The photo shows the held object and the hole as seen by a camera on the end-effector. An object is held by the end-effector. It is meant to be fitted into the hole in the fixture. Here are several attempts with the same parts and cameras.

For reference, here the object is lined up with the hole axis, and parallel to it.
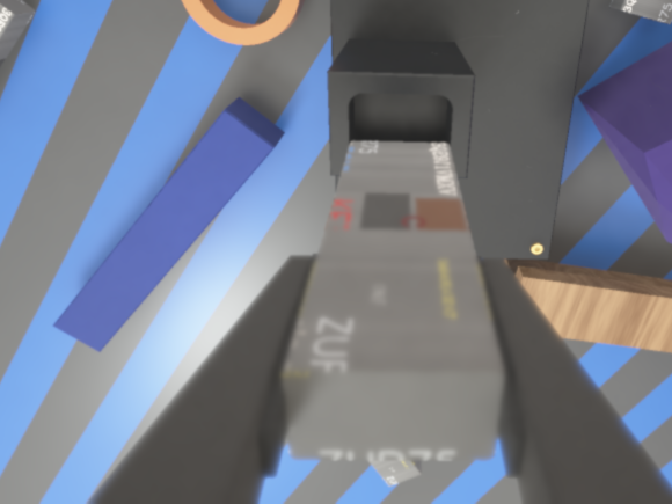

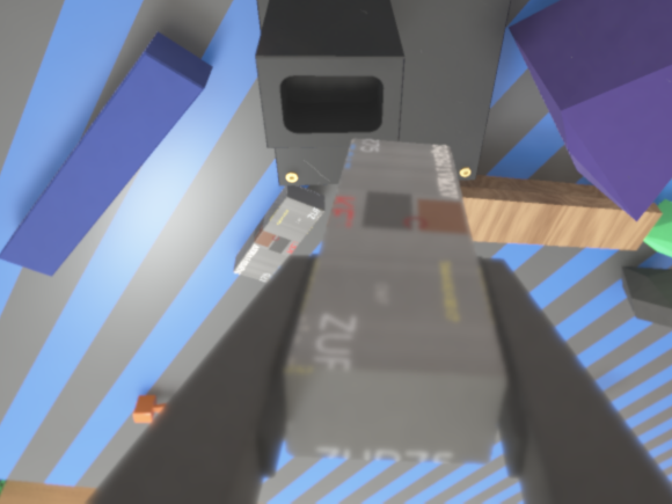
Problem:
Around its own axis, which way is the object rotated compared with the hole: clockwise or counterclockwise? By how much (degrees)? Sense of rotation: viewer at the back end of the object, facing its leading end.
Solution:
clockwise, 2 deg
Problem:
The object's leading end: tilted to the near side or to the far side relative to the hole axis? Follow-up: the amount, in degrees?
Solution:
far side, 17 deg
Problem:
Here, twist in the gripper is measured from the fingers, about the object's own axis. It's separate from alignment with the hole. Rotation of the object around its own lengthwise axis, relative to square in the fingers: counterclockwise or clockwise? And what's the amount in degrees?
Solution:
clockwise, 3 deg
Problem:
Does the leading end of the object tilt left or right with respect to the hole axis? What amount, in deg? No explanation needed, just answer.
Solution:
right, 6 deg
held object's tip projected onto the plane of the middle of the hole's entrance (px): [384, 85]
